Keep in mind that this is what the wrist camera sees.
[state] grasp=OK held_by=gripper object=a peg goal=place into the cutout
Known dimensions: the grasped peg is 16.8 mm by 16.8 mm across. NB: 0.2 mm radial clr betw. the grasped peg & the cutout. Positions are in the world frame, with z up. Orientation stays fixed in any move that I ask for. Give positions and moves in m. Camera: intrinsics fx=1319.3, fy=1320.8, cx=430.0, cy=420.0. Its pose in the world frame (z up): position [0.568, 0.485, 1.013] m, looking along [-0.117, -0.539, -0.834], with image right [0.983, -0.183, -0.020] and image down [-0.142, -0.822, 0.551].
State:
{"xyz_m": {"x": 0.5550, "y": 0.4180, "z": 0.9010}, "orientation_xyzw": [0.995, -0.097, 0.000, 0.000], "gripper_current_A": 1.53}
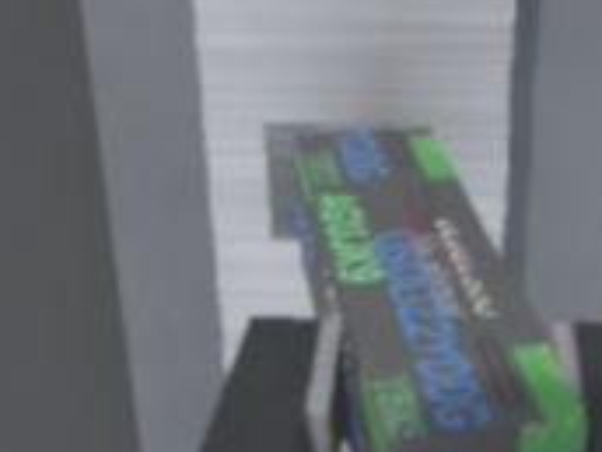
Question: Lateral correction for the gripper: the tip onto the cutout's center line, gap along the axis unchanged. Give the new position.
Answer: {"x": 0.5487, "y": 0.4147, "z": 0.9010}
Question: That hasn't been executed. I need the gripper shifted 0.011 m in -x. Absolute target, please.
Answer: {"x": 0.5440, "y": 0.4180, "z": 0.9010}
